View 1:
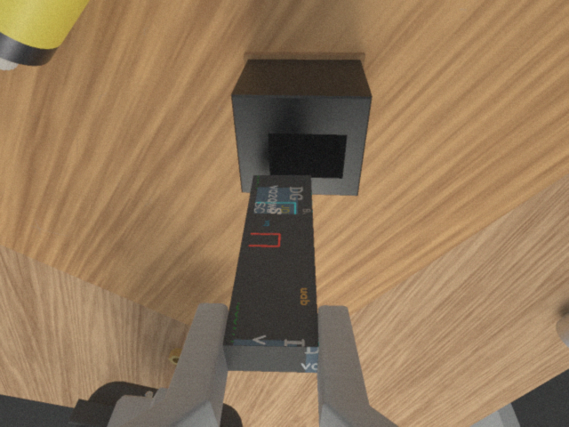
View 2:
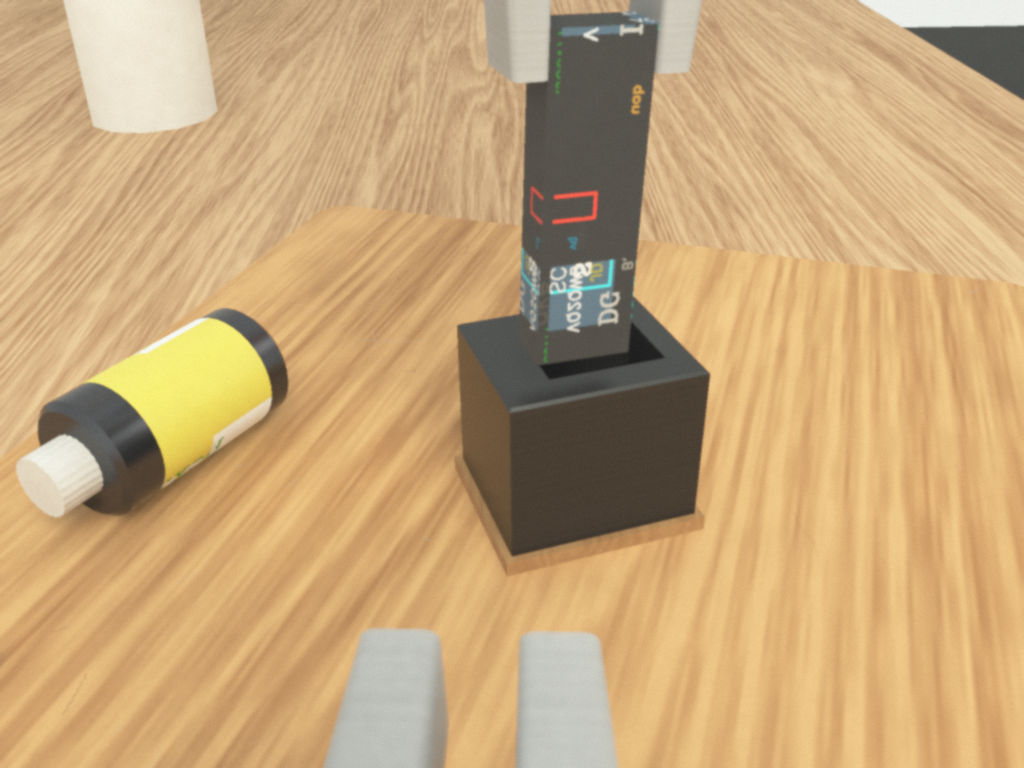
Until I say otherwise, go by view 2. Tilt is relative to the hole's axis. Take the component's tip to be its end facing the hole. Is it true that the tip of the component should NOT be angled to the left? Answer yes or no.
yes
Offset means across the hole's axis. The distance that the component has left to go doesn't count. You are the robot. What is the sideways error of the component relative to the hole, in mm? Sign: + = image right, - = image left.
-4.8 mm
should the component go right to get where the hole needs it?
yes
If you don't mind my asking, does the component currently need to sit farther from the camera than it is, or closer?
farther
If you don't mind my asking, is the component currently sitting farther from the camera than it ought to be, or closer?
closer
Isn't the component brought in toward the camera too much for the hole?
Yes
